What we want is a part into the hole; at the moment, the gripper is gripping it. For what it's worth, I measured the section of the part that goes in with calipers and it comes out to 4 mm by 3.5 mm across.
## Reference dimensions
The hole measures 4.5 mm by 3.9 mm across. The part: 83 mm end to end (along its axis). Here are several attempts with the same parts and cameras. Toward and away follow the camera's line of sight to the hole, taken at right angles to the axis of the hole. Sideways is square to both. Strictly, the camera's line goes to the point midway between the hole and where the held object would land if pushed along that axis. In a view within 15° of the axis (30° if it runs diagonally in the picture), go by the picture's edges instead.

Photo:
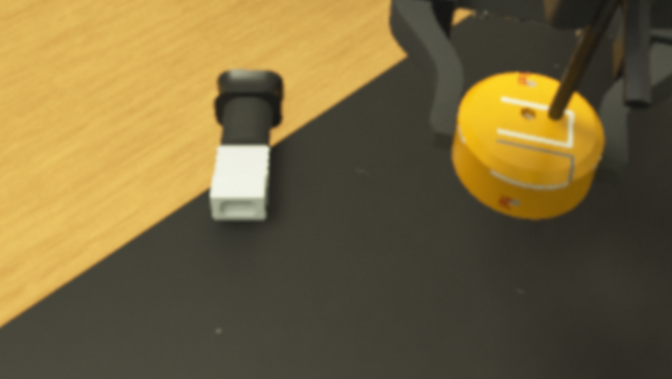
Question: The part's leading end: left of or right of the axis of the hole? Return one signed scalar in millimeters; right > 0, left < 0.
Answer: 6

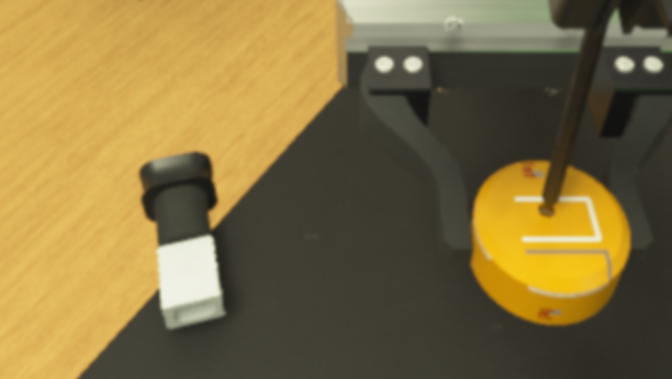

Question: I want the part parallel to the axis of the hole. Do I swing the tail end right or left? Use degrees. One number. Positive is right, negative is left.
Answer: 0

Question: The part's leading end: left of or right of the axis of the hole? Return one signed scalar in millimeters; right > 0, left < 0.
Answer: 0

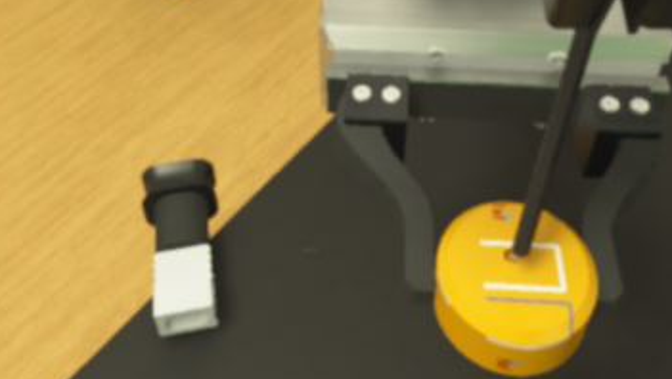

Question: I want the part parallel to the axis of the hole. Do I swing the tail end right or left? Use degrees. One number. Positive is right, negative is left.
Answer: -2

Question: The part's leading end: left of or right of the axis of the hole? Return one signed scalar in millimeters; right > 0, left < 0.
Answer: 1

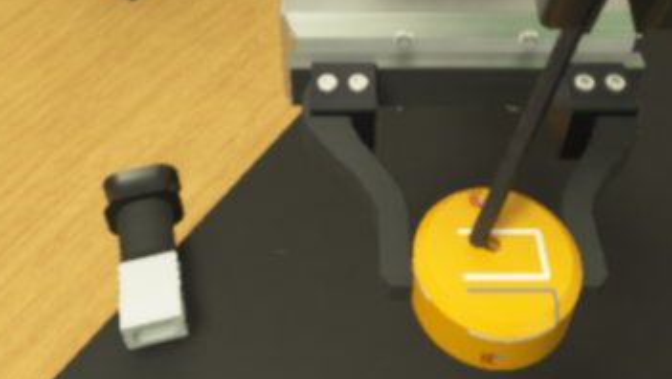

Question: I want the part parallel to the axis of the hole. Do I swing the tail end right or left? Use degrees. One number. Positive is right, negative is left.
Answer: -11

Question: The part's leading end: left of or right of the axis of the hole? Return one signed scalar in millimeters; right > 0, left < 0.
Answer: -3

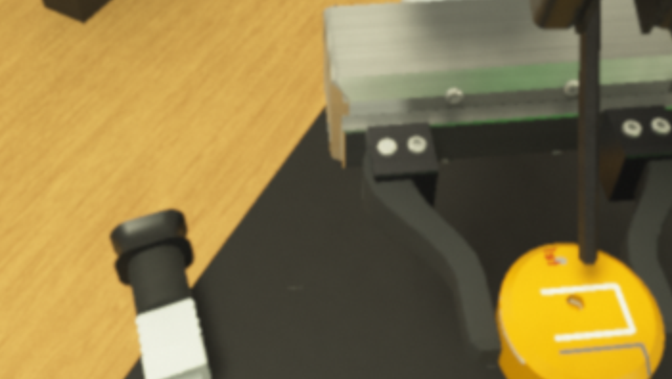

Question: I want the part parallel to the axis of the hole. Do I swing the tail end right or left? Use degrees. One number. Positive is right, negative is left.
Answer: 13

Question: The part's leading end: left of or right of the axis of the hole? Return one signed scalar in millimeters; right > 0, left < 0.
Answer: 0

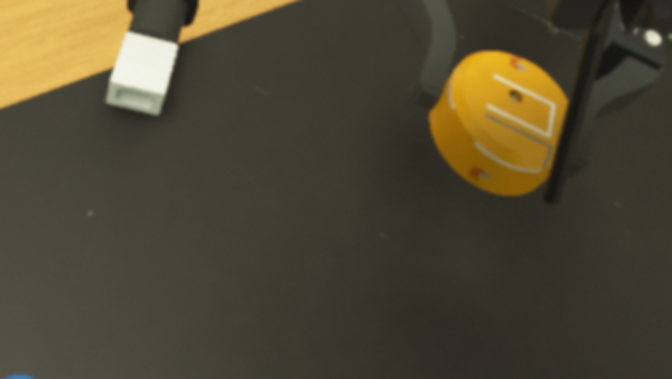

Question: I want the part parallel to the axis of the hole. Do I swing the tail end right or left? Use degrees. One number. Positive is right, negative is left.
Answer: 19

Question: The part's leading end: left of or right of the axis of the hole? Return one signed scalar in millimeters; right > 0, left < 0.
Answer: 23

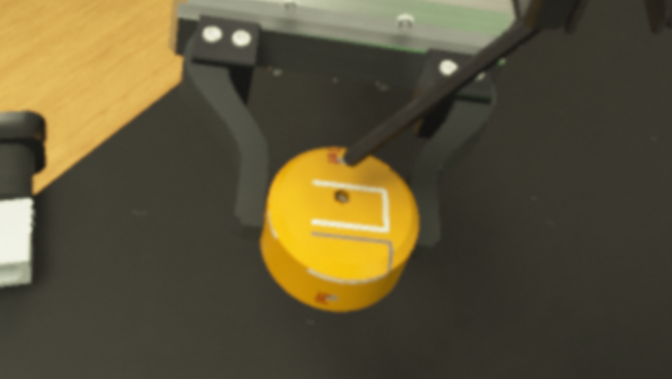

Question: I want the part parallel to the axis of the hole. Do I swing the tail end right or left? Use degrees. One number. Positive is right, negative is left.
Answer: -28

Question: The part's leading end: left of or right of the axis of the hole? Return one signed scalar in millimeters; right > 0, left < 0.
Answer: -1

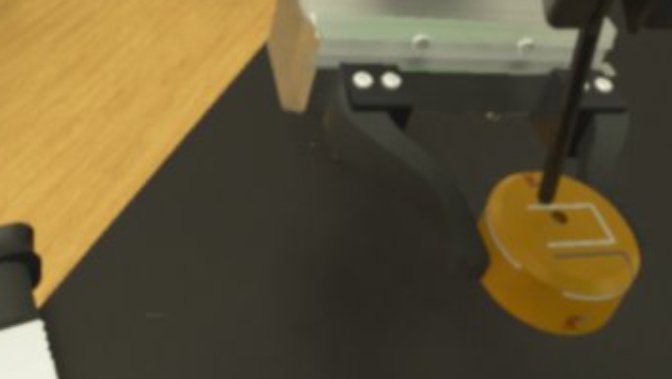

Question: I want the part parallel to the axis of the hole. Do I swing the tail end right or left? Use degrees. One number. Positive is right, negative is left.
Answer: 6

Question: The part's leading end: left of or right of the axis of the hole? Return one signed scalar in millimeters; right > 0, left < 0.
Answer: -5
